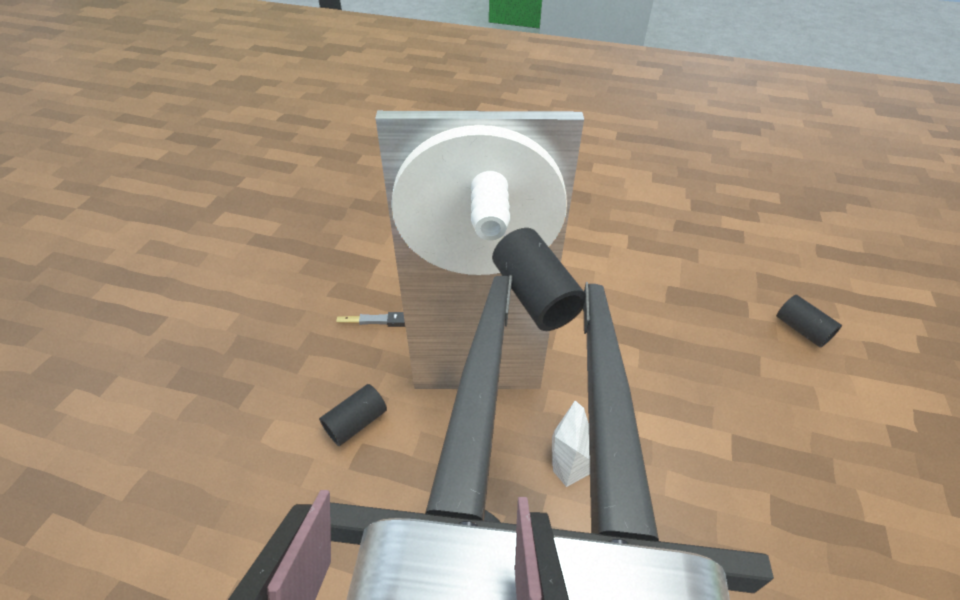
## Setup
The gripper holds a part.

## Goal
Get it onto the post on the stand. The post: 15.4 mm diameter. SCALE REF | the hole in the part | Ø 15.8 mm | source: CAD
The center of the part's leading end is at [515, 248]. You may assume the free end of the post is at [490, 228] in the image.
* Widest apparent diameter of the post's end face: 31 px
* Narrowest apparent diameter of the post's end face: 24 px
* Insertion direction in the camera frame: [-0.01, -0.73, 0.68]
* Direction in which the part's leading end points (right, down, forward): [-0.44, -0.70, 0.56]
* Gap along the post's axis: 4.6 mm
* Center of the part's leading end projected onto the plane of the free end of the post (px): [514, 240]

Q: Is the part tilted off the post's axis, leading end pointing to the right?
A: No

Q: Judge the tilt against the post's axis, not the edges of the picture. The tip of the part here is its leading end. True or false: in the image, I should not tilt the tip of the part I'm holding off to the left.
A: True

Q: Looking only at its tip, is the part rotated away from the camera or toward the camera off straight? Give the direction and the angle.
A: Toward the camera, 7°

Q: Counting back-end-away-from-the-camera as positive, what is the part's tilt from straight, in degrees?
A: 7 degrees

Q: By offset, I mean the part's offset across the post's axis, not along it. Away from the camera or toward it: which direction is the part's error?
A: Away from the camera.

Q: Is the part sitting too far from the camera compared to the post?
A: Yes
